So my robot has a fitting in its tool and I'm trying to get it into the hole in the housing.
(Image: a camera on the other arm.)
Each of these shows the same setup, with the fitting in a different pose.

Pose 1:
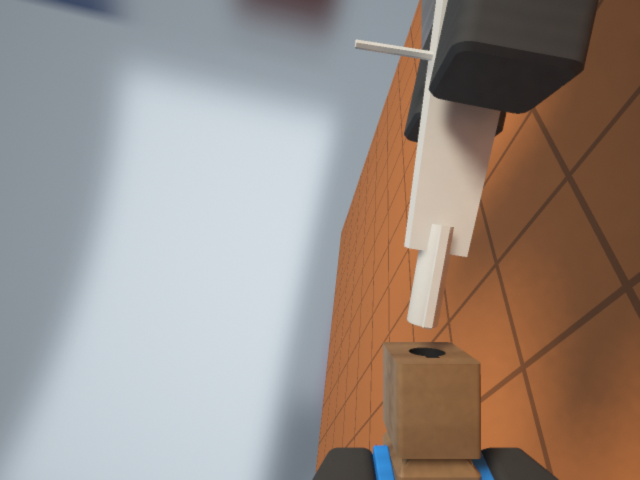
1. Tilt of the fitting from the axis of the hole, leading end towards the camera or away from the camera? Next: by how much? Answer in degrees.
away, 3.6°
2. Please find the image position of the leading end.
[422, 323]
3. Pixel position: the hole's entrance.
[427, 351]
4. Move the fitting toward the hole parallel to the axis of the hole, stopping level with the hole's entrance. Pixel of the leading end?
[422, 349]
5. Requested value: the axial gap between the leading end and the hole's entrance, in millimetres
3.0 mm

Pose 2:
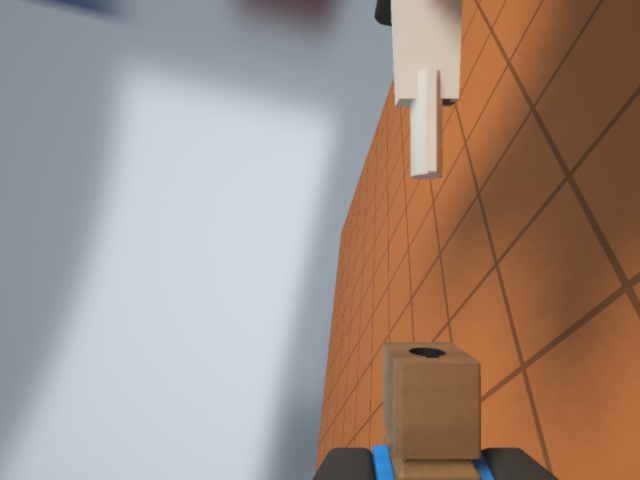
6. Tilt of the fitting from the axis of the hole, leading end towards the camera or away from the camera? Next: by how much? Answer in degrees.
0.0°
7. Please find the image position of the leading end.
[426, 176]
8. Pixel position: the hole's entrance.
[427, 351]
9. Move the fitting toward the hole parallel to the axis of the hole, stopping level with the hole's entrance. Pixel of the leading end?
[427, 351]
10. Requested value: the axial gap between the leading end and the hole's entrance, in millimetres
19.5 mm

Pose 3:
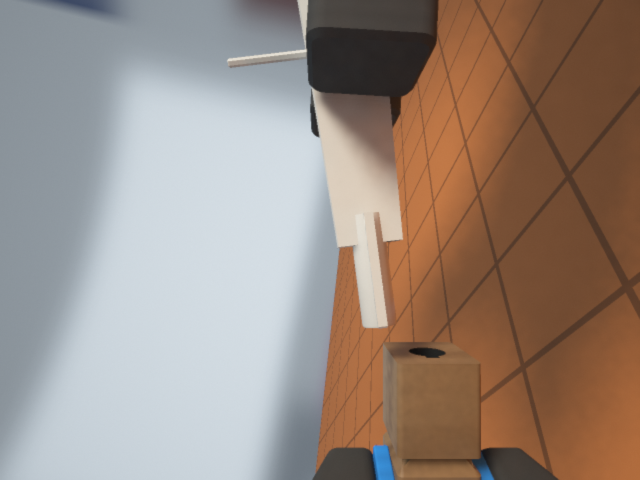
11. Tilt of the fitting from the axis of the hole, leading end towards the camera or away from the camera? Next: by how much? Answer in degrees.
towards, 1.0°
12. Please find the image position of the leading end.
[379, 324]
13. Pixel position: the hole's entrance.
[427, 351]
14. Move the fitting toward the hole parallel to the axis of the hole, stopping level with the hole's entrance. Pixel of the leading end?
[379, 360]
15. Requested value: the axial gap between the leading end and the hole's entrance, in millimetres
3.7 mm
